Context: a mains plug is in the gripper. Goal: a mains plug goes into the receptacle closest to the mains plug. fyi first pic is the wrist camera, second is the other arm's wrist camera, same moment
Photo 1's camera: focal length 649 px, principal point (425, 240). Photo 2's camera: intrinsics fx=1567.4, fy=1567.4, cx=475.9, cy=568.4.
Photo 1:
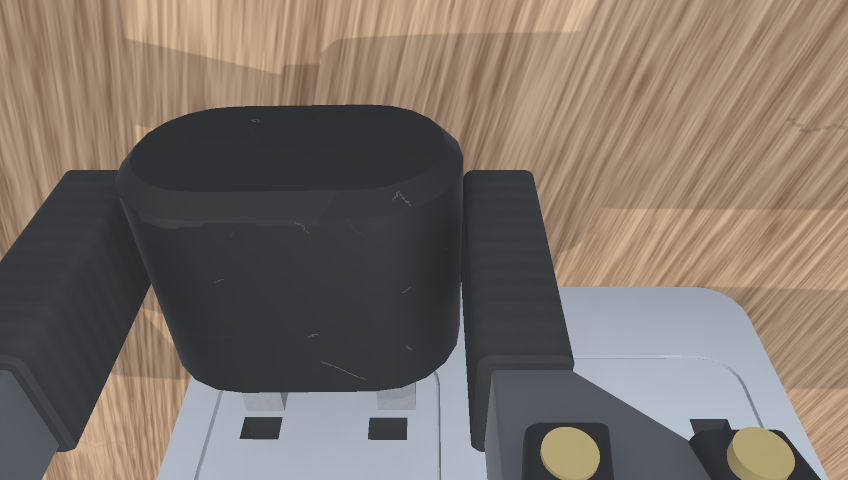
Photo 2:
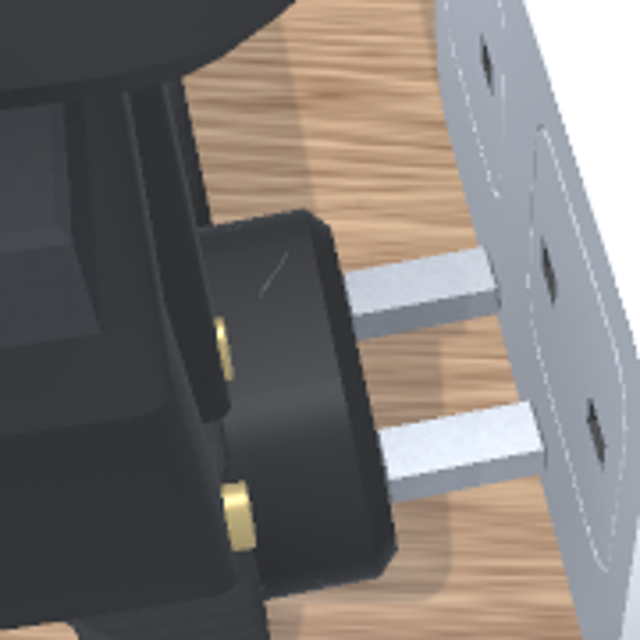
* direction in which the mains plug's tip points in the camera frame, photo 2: [0.98, -0.20, 0.07]
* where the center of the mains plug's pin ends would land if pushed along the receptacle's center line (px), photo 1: (335, 420)
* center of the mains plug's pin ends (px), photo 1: (333, 402)
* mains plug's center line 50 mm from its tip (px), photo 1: (290, 146)
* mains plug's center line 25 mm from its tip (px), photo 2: (280, 400)
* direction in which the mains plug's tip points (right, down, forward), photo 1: [0.02, 0.78, 0.62]

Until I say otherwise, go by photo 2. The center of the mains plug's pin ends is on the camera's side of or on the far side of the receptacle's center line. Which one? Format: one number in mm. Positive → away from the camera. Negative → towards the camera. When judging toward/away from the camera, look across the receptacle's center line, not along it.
2

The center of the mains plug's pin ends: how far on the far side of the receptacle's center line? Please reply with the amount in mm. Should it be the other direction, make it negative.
2
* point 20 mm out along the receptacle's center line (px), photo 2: (379, 378)
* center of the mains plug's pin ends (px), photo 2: (517, 355)
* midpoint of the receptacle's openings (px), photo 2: (571, 350)

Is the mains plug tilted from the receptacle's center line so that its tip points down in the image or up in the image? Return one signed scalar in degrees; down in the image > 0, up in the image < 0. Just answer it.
-3

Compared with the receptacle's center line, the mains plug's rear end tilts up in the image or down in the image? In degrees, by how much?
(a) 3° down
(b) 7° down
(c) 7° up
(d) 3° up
a

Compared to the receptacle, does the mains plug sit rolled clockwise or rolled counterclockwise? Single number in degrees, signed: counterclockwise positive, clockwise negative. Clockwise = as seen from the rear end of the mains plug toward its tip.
0
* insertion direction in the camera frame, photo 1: [0.00, 0.75, 0.66]

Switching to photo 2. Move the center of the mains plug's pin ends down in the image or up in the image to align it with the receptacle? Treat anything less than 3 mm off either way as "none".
none
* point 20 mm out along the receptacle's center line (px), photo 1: (311, 355)
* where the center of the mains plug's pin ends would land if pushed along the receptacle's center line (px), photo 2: (567, 347)
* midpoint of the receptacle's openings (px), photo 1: (324, 428)

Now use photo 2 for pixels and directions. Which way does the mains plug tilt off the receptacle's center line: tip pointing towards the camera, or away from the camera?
towards

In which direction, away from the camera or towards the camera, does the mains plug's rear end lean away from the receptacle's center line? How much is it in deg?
away, 2°

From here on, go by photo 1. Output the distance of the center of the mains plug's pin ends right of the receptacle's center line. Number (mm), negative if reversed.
2

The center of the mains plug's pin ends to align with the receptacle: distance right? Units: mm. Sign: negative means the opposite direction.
-2
